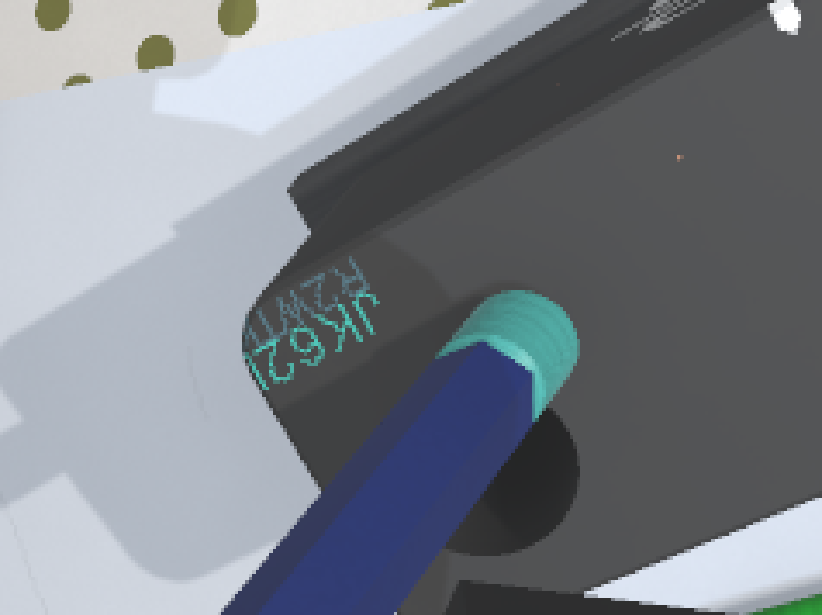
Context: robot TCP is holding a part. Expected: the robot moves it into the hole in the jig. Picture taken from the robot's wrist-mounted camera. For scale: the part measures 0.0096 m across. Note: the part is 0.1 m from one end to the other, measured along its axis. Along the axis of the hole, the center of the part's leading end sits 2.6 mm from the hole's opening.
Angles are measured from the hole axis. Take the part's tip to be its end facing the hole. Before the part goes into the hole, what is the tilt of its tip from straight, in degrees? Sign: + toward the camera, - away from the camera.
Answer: +14°
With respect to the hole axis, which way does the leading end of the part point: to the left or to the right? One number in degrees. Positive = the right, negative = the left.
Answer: 10
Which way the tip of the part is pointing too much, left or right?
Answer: It points too much to the right.
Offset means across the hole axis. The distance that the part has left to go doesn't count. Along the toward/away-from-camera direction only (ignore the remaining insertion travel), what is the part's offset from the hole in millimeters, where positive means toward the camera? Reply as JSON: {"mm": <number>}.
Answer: {"mm": 14.0}
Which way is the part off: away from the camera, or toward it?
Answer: toward
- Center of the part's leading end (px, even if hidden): (526, 336)
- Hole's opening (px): (481, 471)
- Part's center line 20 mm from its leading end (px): (435, 452)
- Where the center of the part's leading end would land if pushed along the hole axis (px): (529, 327)
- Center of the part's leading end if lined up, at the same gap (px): (477, 482)
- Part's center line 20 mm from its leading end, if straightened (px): (498, 414)
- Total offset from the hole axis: 14.0 mm
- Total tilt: 17 degrees
